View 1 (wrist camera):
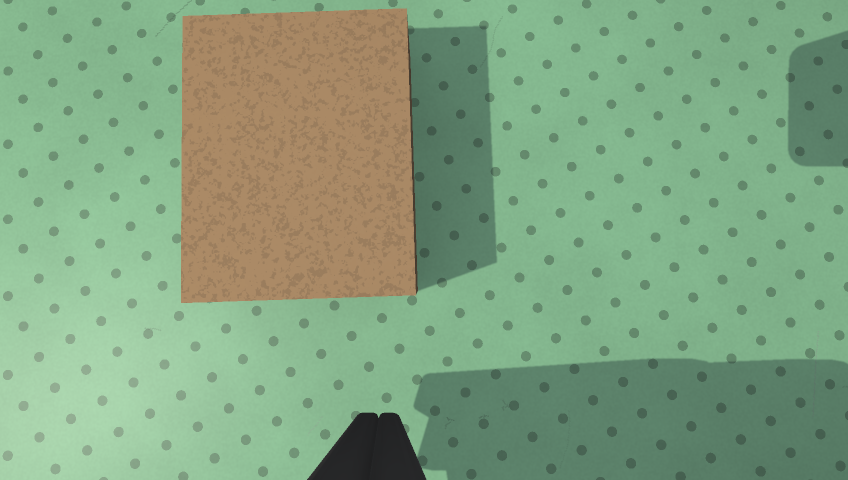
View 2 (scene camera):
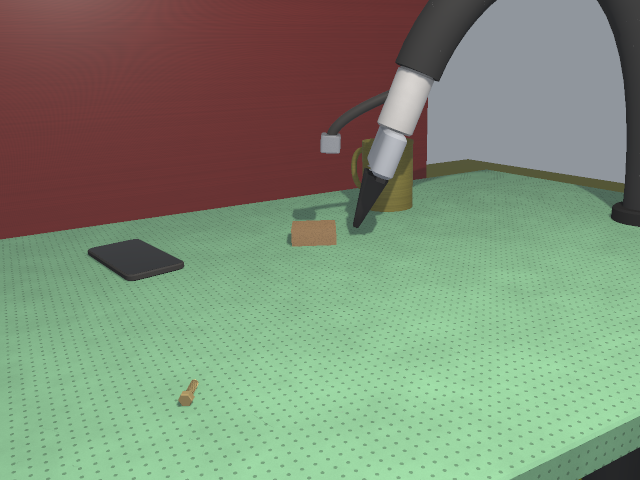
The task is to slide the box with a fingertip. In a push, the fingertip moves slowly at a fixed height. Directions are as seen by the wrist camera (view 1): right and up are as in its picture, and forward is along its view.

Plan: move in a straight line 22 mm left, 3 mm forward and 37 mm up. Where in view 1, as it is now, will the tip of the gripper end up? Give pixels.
(281, 252)

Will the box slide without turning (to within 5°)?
No
